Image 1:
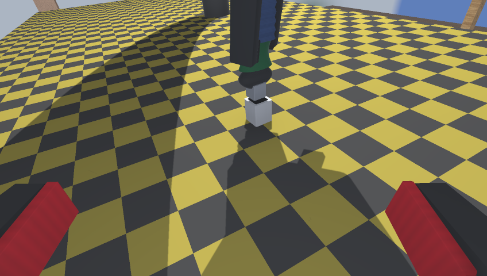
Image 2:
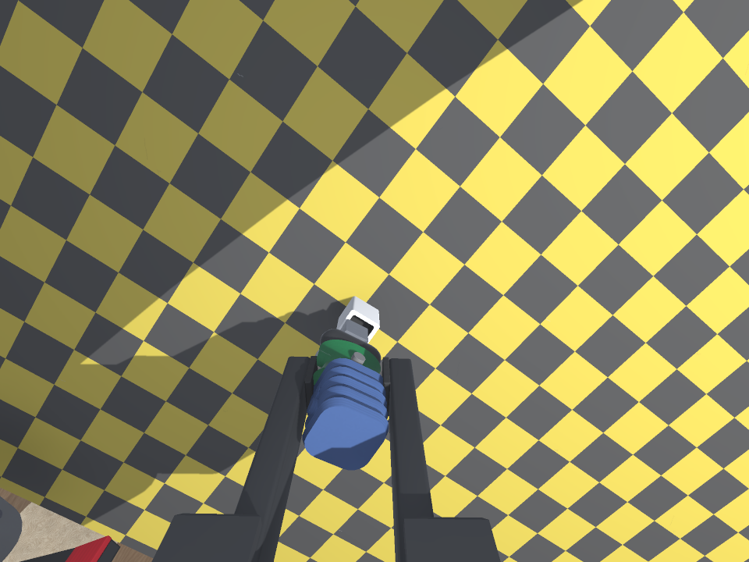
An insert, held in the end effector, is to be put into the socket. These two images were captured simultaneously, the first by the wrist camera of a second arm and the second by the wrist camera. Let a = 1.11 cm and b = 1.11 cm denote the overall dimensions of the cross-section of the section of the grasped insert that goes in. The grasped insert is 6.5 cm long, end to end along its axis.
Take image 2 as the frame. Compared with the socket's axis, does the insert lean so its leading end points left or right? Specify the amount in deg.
1.1 deg left

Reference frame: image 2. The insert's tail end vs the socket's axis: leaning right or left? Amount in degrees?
1.1 deg right

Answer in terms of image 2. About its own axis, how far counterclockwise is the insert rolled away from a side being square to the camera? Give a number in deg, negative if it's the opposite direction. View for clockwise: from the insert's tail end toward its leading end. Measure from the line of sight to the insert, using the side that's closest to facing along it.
-25.3

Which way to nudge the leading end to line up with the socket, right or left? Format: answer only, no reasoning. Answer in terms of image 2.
right

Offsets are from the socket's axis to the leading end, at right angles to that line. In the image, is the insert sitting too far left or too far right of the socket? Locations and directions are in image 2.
Left

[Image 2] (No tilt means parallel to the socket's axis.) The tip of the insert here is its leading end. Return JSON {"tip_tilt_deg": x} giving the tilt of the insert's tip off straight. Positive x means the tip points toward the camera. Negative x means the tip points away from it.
{"tip_tilt_deg": 1.9}

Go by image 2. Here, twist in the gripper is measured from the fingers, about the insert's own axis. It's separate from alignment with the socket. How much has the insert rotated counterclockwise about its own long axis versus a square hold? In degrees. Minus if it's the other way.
-28.6
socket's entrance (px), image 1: (257, 99)
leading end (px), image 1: (255, 96)
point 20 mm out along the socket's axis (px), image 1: (256, 74)
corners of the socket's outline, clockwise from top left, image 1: (247, 98), (259, 94), (268, 99), (255, 104)
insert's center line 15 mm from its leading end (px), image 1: (255, 77)
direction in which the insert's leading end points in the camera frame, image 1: [0.04, 0.80, 0.60]
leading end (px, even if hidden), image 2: (352, 332)
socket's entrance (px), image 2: (357, 330)
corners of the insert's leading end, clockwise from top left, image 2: (347, 318), (367, 328), (356, 346), (336, 336)
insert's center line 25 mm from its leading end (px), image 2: (350, 362)
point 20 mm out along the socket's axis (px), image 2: (355, 351)
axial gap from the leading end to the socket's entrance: 3.6 mm
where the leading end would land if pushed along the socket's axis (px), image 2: (352, 329)
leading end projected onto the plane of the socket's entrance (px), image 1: (256, 100)
